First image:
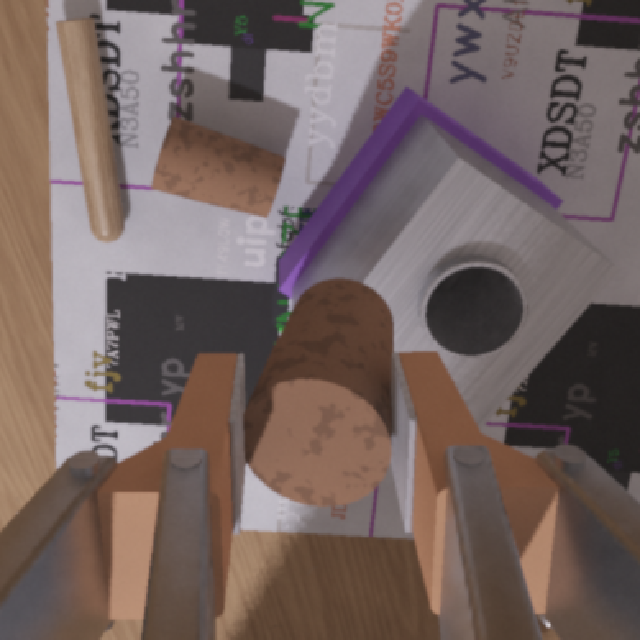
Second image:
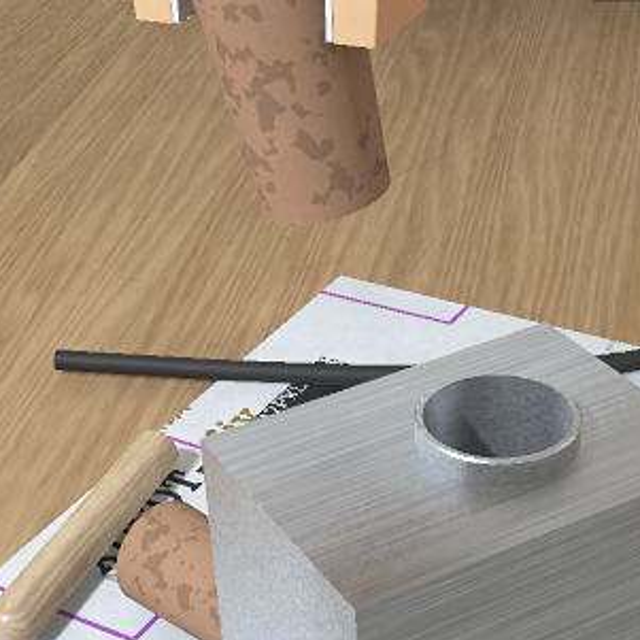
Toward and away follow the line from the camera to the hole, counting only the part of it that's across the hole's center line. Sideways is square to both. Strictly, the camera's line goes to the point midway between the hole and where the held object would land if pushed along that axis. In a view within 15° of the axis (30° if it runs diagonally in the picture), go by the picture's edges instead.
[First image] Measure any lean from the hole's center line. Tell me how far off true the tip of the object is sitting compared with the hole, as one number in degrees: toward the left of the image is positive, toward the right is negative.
-11°

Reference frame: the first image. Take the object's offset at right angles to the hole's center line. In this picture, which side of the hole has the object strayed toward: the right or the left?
It has strayed toward the left.

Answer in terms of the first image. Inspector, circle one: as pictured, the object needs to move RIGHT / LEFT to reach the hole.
Right

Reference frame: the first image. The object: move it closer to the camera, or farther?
Farther
